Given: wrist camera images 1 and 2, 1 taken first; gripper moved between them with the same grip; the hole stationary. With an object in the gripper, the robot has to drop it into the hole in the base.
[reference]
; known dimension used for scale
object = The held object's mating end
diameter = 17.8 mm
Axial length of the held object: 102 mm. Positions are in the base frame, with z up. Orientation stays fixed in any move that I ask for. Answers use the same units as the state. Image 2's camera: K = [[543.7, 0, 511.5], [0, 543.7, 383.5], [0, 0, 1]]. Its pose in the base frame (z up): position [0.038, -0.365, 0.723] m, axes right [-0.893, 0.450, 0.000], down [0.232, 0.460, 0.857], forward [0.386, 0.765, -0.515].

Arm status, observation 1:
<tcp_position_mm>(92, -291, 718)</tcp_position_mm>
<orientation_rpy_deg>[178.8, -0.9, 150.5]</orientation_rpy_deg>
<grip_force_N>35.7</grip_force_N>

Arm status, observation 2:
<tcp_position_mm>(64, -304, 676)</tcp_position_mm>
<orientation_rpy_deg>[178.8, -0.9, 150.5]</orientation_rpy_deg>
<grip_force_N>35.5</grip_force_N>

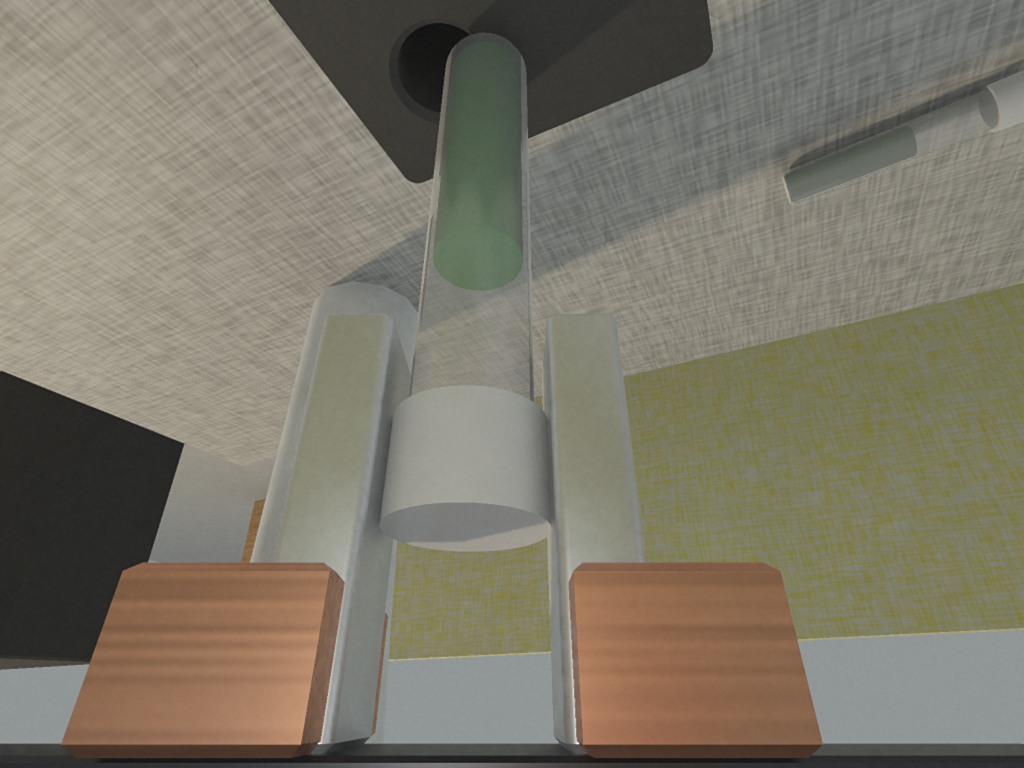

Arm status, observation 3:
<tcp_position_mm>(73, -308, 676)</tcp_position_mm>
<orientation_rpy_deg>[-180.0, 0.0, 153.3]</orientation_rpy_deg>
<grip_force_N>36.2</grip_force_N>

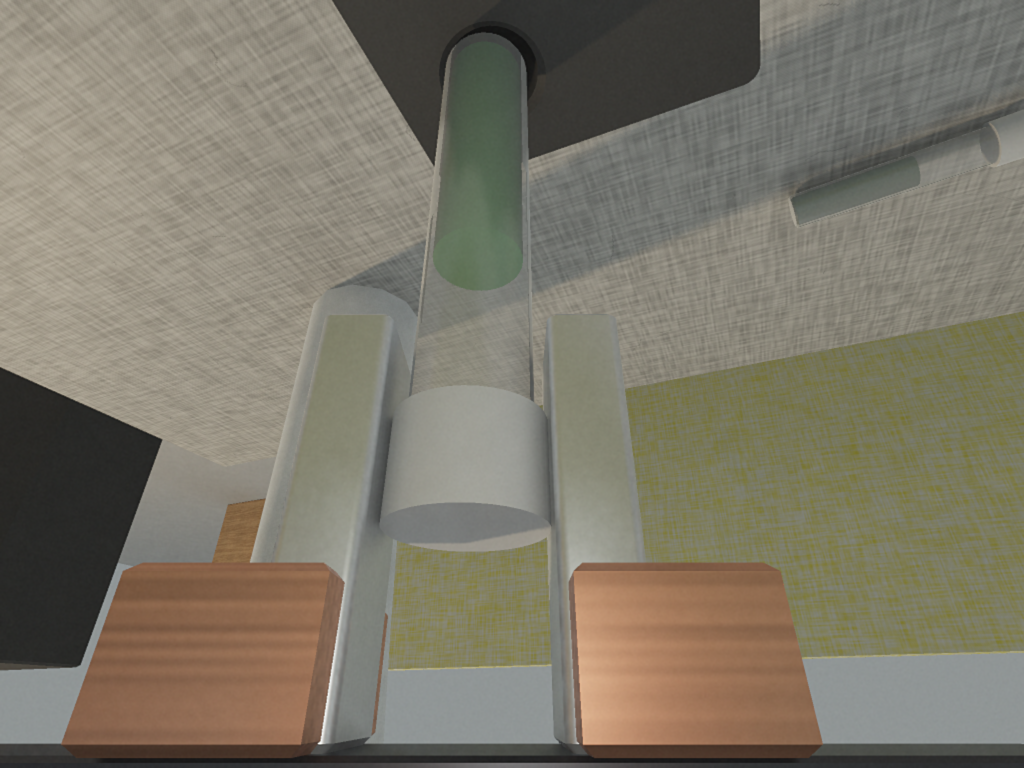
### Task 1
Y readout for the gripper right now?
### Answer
-308 mm
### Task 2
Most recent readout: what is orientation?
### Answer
[-180.0, 0.0, 153.3]
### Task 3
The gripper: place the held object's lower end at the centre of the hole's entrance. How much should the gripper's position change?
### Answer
(0, 3, -2)
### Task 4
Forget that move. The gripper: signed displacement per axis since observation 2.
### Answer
(9, -4, 0)
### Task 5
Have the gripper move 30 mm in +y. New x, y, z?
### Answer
(73, -278, 676)
